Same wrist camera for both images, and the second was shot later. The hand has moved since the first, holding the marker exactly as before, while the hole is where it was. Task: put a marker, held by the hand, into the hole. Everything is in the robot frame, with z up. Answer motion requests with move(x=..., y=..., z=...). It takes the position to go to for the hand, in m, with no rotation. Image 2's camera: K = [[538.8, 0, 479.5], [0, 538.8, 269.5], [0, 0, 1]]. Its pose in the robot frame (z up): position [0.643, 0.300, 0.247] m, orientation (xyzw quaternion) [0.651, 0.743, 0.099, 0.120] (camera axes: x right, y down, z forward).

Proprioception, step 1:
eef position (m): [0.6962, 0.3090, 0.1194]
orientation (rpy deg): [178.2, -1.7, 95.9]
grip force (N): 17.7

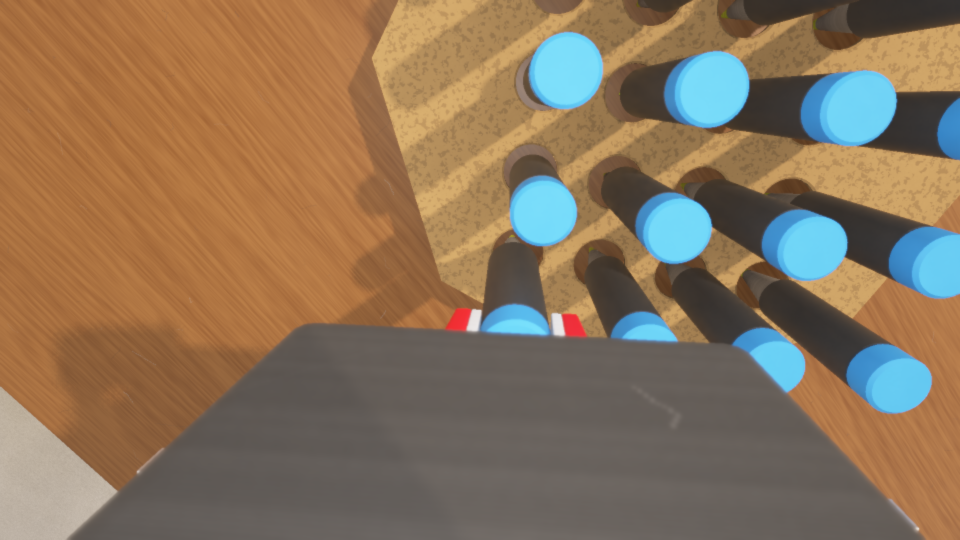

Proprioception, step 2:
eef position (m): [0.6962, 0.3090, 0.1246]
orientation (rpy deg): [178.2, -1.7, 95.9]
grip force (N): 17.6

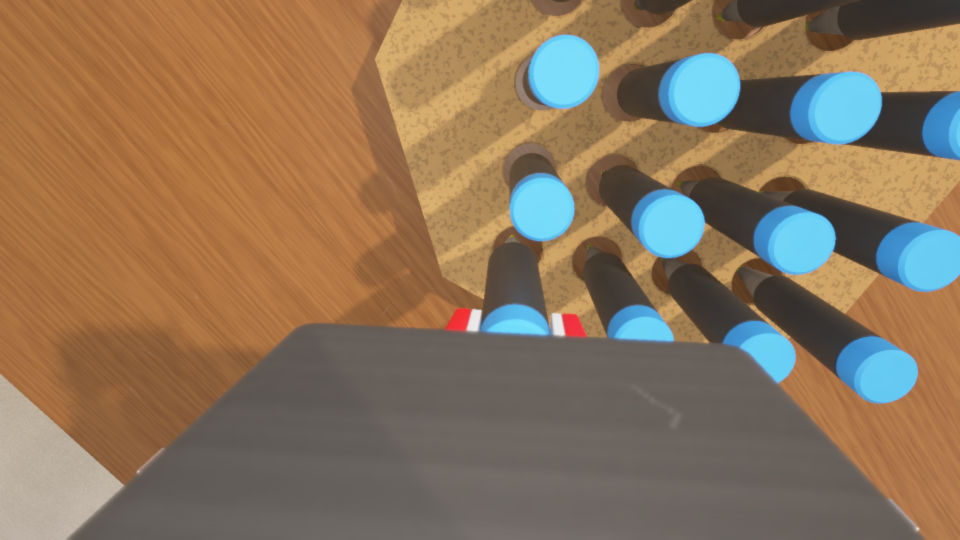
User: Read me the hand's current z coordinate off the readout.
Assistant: 0.1246
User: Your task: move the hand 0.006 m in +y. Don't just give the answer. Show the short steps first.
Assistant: Now at [0.6962, 0.3090, 0.1246]
Move by [0.0000, 0.0060, 0.0000]
x: 0.6962 + 0.0000 = 0.6962
y: 0.3090 + 0.0060 = 0.3150
z: 0.1246 + 0.0000 = 0.1246
So: move(x=0.6962, y=0.3150, z=0.1246)
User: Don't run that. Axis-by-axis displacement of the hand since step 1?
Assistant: [0.0000, 0.0000, 0.0052]
